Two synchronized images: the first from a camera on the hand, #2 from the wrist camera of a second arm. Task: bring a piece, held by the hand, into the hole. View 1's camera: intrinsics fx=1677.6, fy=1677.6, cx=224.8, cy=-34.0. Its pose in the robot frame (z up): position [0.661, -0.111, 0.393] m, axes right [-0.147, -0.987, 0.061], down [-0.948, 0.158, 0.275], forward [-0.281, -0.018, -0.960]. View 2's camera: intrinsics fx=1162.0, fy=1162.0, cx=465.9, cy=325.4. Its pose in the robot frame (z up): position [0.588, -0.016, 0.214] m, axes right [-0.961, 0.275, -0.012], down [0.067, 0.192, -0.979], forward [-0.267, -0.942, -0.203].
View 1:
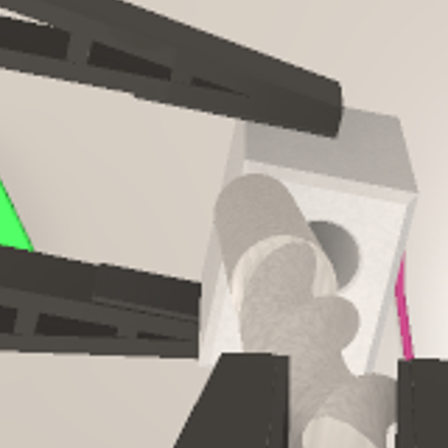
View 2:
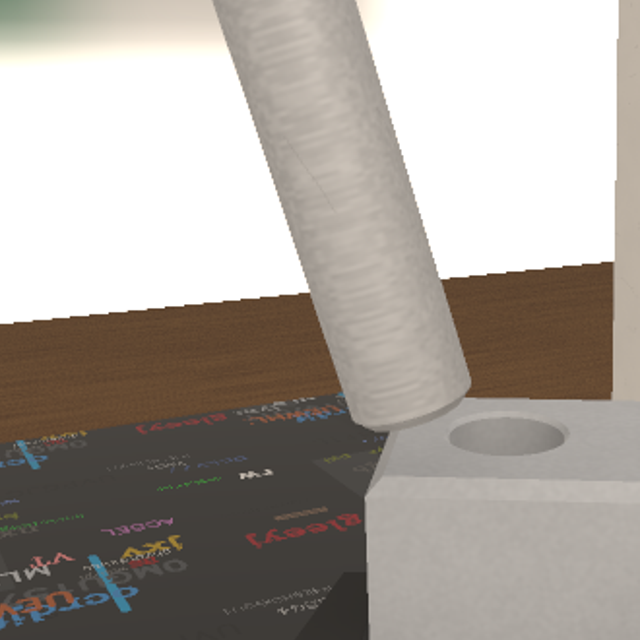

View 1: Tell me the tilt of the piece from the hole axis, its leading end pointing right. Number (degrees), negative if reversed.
-4
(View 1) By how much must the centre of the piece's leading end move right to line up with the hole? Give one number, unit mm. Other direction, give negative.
8.3
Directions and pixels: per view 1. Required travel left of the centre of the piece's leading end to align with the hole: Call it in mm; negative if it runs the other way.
-8.3
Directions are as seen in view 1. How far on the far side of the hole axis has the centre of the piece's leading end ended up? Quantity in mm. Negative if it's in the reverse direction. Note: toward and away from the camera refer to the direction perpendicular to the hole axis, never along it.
-10.4
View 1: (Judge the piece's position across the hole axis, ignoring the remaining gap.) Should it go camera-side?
No.
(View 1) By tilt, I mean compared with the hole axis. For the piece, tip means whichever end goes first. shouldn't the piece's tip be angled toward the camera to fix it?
yes
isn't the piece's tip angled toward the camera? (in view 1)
no
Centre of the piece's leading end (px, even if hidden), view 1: (254, 213)
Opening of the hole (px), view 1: (318, 260)
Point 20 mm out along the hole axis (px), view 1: (326, 328)
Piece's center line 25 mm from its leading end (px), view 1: (266, 244)
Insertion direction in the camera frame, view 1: [0.01, -0.27, 0.96]
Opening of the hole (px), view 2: (506, 432)
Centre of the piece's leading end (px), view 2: (415, 410)
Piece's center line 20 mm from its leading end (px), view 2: (346, 195)
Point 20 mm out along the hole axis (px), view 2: (507, 233)
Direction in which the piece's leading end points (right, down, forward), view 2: [0.28, 0.93, 0.25]
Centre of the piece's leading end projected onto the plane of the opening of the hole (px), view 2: (416, 473)
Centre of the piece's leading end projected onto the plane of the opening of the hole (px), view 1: (254, 195)
